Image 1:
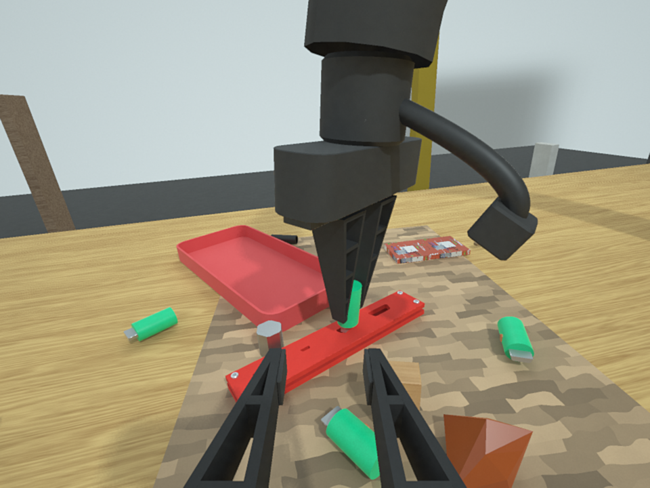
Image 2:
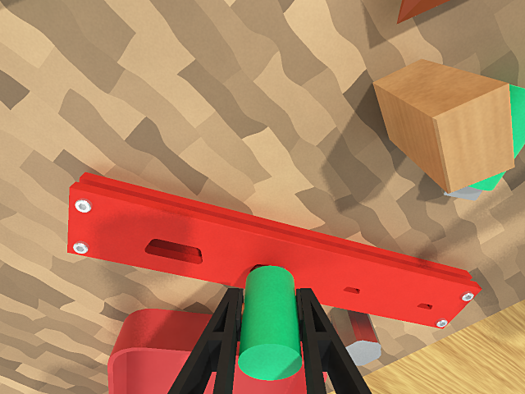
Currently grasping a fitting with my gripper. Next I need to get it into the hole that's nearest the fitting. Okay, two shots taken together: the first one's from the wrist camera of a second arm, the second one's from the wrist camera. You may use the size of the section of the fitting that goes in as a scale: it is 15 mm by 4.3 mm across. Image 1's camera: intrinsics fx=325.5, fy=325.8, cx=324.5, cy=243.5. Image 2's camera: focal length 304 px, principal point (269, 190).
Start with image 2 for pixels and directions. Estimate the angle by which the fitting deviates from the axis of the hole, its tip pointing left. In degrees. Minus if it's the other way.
-2.7

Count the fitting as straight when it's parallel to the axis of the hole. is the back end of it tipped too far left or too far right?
left

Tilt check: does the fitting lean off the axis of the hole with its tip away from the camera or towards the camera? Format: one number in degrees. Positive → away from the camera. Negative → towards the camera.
4.6

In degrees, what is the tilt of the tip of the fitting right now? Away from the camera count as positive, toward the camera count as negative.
+4.6°

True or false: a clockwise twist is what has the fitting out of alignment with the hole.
False

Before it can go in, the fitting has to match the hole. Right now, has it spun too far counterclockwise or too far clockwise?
counterclockwise

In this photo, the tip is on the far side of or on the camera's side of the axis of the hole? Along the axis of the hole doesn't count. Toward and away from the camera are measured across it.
Camera's side

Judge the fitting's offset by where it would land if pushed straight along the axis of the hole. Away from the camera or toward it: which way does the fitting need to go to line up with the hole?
away
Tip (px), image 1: (347, 328)
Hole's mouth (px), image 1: (345, 328)
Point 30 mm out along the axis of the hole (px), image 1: (344, 298)
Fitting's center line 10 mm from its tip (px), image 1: (348, 318)
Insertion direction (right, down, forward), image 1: [0.06, 0.92, 0.39]
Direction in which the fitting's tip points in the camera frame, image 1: [-0.04, 0.92, 0.40]
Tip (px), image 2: (270, 269)
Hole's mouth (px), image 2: (269, 272)
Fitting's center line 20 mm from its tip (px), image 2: (270, 305)
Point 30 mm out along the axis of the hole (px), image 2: (273, 334)
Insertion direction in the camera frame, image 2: [-0.05, -0.51, 0.86]
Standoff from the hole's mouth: 0.5 mm
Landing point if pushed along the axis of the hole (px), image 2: (269, 268)
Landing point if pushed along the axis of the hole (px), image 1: (347, 329)
